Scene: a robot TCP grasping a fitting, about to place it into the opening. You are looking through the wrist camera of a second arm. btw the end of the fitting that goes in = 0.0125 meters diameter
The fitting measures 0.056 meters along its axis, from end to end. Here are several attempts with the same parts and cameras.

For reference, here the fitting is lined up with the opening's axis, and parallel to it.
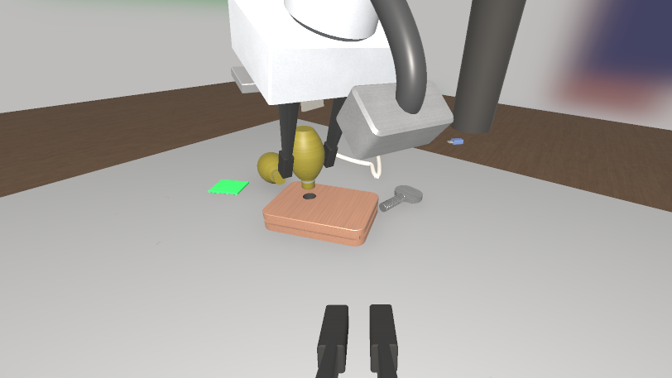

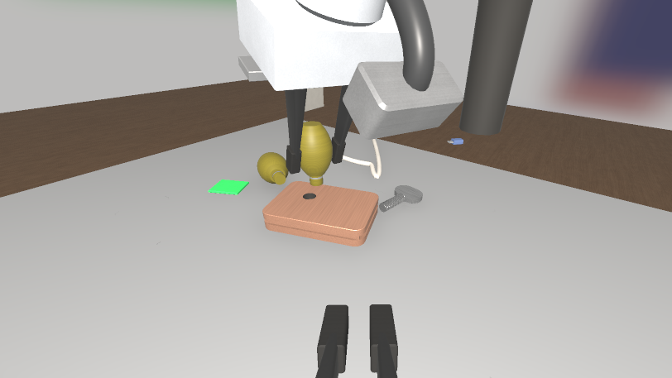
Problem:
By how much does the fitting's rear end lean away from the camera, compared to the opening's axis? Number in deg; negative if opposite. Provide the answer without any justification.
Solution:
+2

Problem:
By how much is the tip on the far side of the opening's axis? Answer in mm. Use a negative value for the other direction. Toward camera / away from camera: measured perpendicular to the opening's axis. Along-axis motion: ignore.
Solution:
-2
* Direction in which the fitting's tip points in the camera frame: [-0.01, 0.86, 0.51]

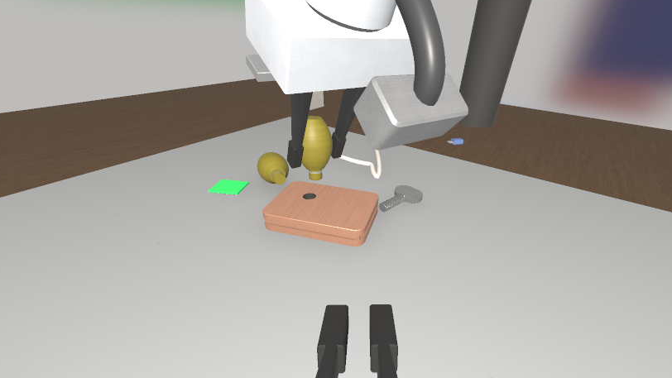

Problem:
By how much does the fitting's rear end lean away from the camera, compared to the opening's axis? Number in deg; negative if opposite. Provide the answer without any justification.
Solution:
+5

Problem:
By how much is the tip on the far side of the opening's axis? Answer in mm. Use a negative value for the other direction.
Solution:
+3
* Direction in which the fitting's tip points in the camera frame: [-0.03, 0.88, 0.48]

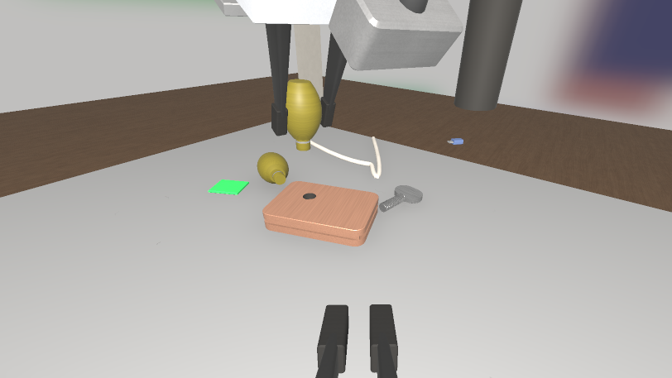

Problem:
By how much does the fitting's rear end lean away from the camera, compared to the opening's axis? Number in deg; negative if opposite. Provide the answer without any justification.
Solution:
-1

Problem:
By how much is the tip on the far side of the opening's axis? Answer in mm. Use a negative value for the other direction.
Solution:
+3
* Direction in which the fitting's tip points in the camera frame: [-0.08, 0.83, 0.55]

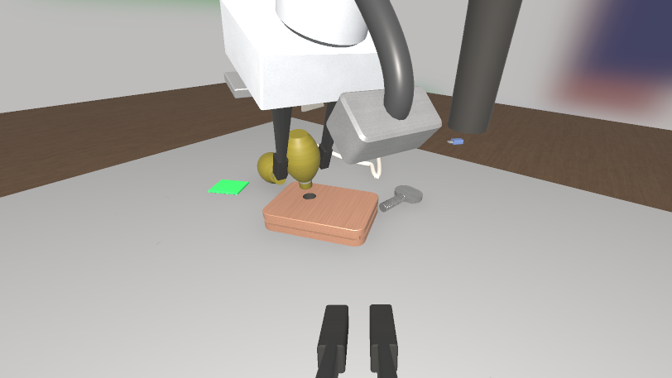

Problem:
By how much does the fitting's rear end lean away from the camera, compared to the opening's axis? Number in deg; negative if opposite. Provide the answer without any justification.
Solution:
-10

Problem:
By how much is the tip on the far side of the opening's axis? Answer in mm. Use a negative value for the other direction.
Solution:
+7
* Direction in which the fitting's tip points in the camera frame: [-0.03, 0.73, 0.68]

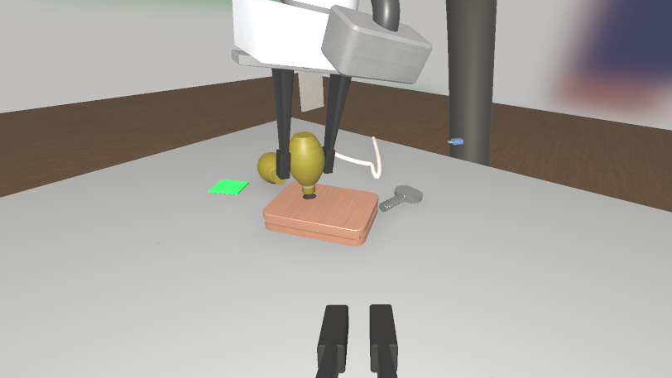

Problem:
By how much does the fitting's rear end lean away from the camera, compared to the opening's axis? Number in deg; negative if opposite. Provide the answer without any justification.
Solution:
0

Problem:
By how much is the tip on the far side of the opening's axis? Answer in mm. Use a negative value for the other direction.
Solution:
0
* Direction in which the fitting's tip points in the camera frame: [-0.03, 0.84, 0.55]

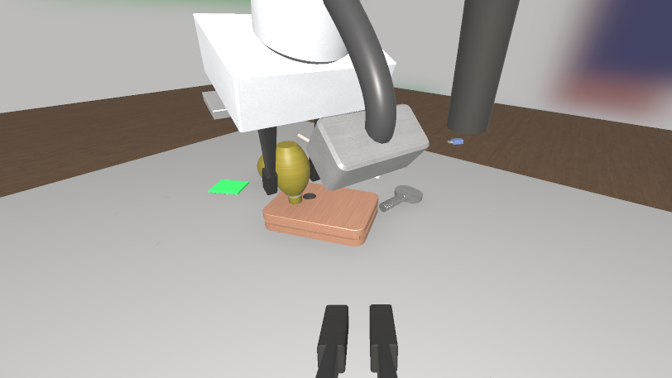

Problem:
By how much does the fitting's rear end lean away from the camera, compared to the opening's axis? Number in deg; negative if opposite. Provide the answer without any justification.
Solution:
-1

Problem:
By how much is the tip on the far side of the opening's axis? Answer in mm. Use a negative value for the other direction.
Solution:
-7
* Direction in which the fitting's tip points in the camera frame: [-0.01, 0.83, 0.56]

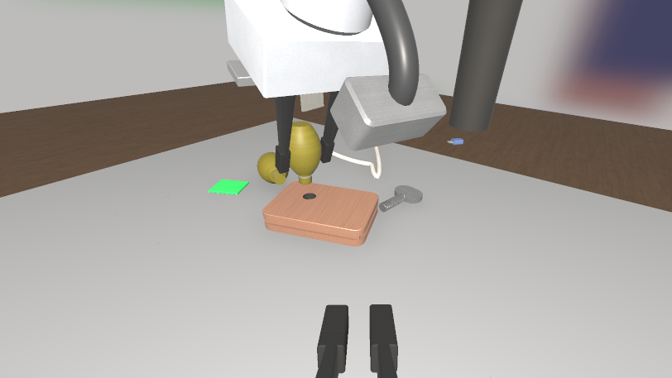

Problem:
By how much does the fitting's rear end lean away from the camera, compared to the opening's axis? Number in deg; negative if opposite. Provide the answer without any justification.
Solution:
0

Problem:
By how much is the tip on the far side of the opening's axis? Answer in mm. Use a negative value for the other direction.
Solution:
+5
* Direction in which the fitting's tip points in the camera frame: [-0.04, 0.84, 0.55]
